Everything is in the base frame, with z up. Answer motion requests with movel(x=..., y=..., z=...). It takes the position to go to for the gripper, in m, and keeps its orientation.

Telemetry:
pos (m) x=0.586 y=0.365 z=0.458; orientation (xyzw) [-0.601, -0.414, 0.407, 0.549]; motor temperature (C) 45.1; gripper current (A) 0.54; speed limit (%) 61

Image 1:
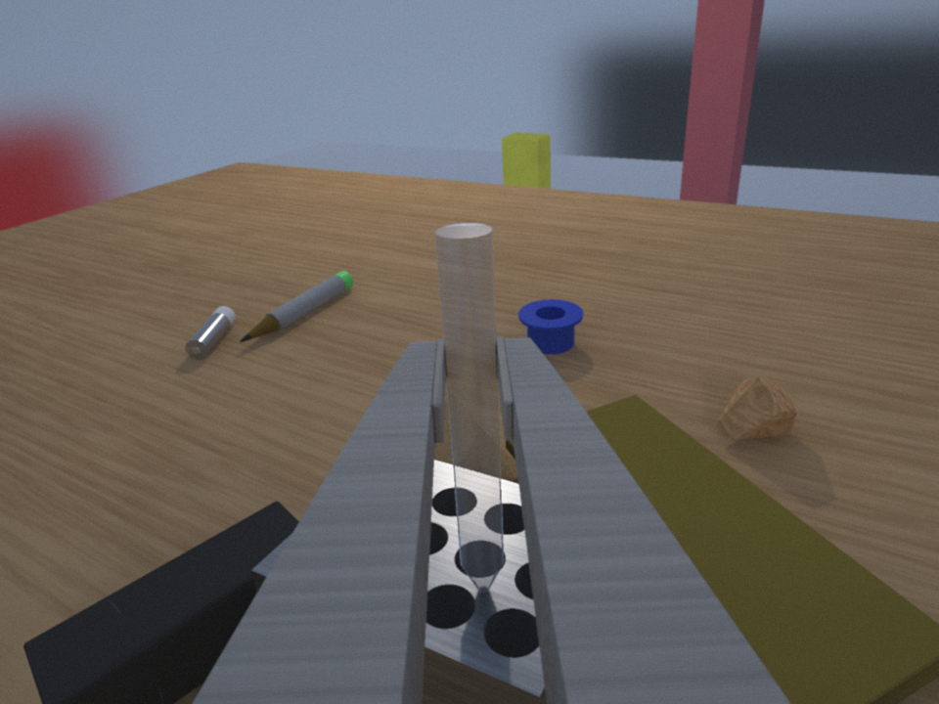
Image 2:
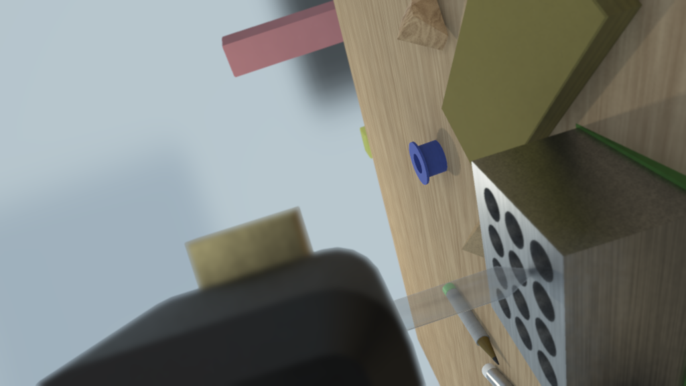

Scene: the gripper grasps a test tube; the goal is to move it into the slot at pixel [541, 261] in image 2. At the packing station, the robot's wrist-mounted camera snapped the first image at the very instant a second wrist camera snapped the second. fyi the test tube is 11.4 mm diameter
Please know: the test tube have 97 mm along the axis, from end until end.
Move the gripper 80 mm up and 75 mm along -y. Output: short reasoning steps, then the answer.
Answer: Now at x=0.586 y=0.365 z=0.458
Move by x=0.000 y=-0.075 z=0.080
x: 0.586 + 0.000 = 0.586
y: 0.365 - 0.075 = 0.290
z: 0.458 + 0.080 = 0.538
So: movel(x=0.586, y=0.290, z=0.538)
